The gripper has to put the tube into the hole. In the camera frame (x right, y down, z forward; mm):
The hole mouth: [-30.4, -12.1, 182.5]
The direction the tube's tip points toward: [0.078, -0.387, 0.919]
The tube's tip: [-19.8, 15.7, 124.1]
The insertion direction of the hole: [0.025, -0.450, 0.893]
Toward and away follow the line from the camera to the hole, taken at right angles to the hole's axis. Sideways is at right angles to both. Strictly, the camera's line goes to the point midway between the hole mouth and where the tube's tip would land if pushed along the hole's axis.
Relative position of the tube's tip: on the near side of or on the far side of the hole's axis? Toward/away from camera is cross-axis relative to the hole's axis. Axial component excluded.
near side
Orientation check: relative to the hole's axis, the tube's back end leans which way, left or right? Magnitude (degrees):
4° left
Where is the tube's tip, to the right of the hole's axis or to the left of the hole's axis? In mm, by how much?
10.8 mm right
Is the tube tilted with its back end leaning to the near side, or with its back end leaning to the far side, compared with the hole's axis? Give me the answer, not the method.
near side
